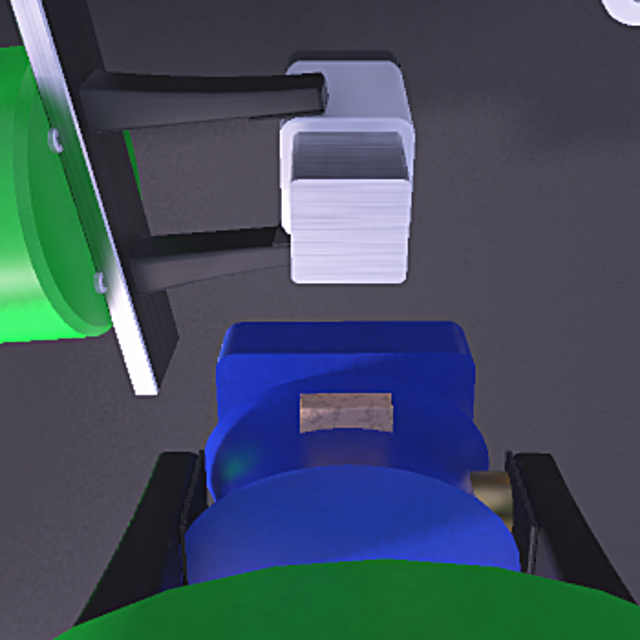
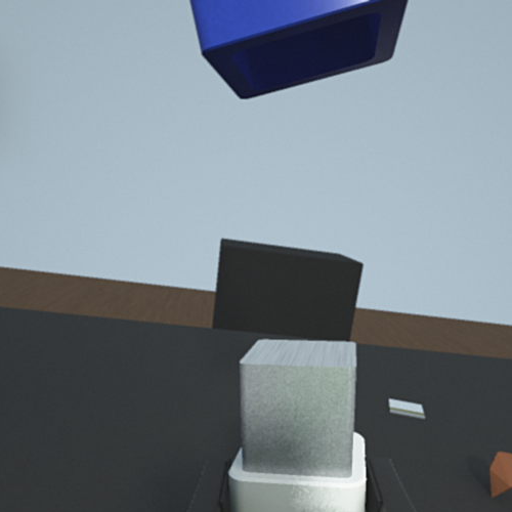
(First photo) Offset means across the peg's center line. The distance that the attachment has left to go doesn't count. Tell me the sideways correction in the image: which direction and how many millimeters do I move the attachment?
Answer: Right, 2 mm

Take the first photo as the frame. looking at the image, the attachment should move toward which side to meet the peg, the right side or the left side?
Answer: the right side

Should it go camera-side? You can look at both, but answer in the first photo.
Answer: Yes.

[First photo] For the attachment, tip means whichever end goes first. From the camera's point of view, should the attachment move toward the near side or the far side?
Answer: Toward the near side.

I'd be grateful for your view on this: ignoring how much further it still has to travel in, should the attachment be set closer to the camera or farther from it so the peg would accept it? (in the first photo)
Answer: closer

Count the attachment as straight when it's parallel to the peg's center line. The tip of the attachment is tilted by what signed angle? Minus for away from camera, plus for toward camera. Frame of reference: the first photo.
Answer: -11.7°

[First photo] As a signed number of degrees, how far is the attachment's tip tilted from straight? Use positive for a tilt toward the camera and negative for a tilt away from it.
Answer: -11.7°
